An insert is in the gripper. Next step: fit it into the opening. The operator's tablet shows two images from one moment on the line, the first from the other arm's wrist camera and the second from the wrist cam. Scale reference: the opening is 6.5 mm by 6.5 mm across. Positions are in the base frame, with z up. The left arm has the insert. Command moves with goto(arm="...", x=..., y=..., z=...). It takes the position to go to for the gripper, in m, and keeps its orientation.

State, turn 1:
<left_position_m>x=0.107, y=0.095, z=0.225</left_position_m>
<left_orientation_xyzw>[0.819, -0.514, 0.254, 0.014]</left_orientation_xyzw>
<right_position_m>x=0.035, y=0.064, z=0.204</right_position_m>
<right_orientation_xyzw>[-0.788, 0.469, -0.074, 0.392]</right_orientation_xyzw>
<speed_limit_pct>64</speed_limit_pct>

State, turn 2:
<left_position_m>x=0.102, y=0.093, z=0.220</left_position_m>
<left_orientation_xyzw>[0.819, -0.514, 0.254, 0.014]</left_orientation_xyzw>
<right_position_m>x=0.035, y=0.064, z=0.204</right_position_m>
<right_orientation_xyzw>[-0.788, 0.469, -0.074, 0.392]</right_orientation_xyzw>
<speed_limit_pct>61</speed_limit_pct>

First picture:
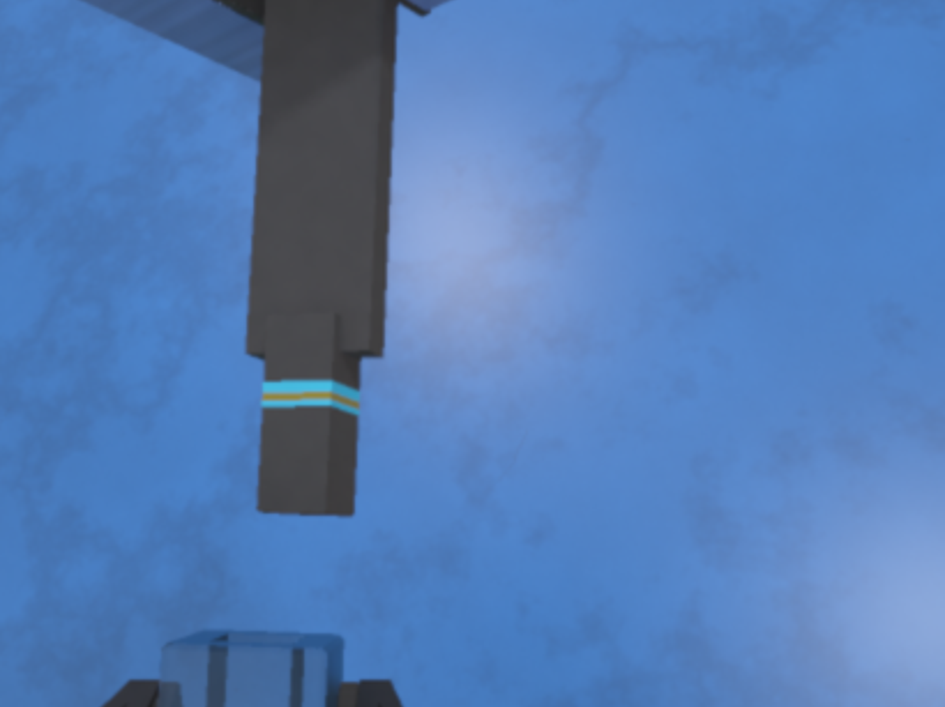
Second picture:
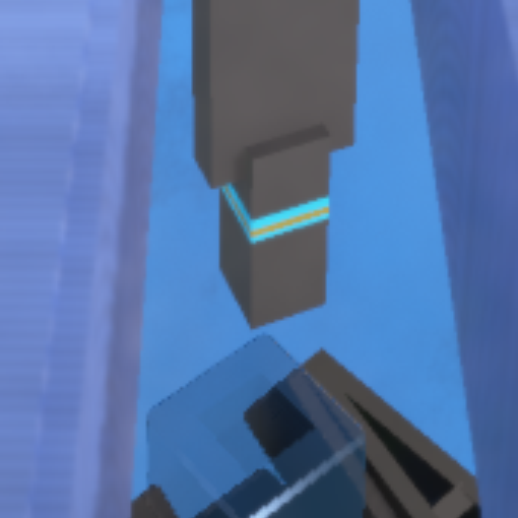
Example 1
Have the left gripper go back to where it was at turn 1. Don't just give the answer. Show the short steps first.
Now at x=0.102, y=0.093, z=0.220
Move by x=0.005, y=0.002, z=0.005
x: 0.102 + 0.005 = 0.107
y: 0.093 + 0.002 = 0.095
z: 0.220 + 0.005 = 0.225
Final answer: goto(arm="left", x=0.107, y=0.095, z=0.225)
